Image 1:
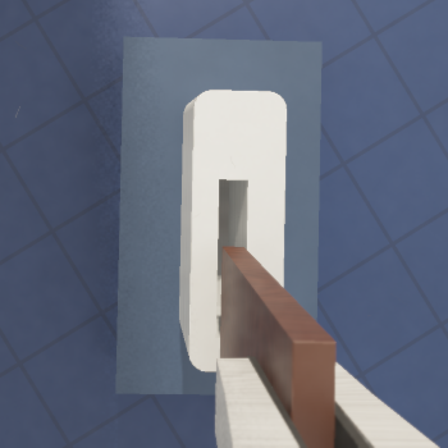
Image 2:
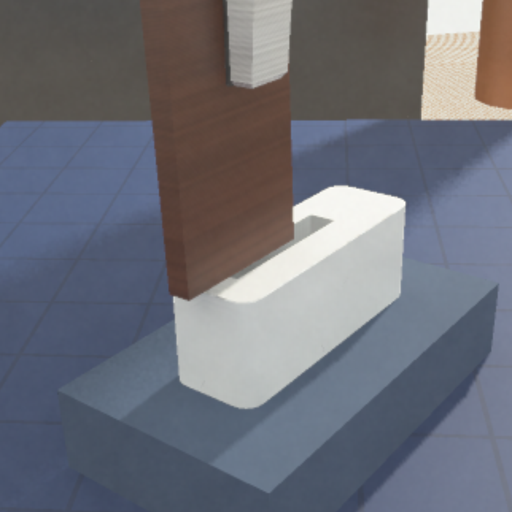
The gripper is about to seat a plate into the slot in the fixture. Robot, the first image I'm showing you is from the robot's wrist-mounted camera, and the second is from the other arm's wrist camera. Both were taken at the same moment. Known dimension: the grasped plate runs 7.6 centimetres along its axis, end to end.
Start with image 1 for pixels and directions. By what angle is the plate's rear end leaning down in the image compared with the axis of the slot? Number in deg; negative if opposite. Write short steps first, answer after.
Tip at (231, 322)
20 mm back along its center line: (244, 348)
If it were straight, that would be at (246, 348)
The difference has a component of 0.0 px up in the image
At about 3.72 px/mm, that's 0.0 / 3.72 = 0.0 mm
Its rear end leans asin(0.0 / 20) = 0° that way
Final answer: 0

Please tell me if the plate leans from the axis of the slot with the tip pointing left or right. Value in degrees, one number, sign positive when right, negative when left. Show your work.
Tip at (231, 322)
20 mm back along its center line: (244, 348)
If it were straight, that would be at (246, 348)
The difference has a component of 2.0 px left
At about 3.69 px/mm, that's 2.0 / 3.69 = 0.5 mm
Its rear end leans asin(0.5 / 20) = 1° that way, so its tip points right
Final answer: 1

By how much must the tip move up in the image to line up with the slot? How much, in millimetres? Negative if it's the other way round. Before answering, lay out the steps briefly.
Tip at (231, 322), slot at (232, 258)
Gap along the axis ≈ 0.9 mm
Pushed straight in, it lands at (231, 321)
Its miss has a component of 63.0 px down in the image
Scale that way ≈ 3.22 px/mm
Offset = 63.0 / 3.22 = 19.6 mm
Final answer: 19.6
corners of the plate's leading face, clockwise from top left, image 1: (221, 246), (244, 246), (241, 399), (218, 398)
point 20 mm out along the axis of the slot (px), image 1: (246, 275)
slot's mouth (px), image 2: (276, 244)
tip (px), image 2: (235, 265)
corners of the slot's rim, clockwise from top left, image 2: (211, 271), (310, 214), (335, 220), (237, 279)
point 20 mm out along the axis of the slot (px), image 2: (275, 180)
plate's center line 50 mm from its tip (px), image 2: (224, 86)
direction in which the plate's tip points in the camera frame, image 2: [0.05, 0.90, 0.44]
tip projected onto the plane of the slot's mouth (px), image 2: (235, 268)

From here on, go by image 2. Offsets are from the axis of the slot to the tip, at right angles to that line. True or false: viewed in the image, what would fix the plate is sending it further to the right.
True
